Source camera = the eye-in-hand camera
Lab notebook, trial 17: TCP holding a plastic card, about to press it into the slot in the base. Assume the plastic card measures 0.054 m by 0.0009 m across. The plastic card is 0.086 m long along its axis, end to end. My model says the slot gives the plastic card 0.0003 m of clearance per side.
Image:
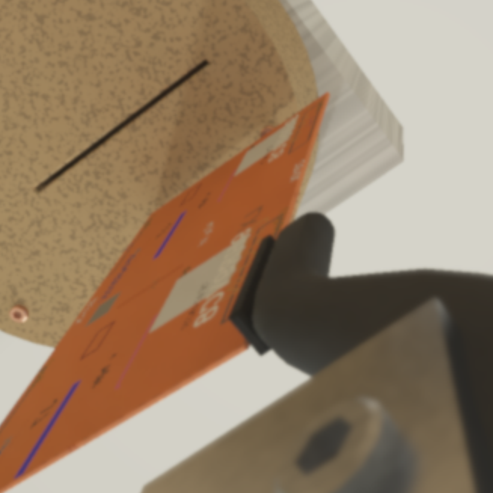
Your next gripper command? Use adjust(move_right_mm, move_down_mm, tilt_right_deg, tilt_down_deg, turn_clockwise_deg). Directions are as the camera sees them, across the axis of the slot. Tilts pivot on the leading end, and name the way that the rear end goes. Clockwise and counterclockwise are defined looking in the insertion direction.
adjust(-28.7, -5.7, 1, -8, 0)
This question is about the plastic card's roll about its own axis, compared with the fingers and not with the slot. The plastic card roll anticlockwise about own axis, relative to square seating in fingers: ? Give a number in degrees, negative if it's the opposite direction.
1
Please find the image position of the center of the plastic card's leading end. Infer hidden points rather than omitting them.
(237, 156)
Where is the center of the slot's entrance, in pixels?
(118, 127)
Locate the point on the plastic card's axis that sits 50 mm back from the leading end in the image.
(168, 277)
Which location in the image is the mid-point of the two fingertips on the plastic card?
(112, 365)
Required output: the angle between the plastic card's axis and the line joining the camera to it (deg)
27 degrees
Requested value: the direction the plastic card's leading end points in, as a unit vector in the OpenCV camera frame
[0.04, -0.40, 0.92]
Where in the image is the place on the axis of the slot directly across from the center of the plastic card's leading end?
(112, 131)
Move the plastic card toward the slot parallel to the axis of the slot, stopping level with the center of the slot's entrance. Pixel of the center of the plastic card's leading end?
(240, 152)
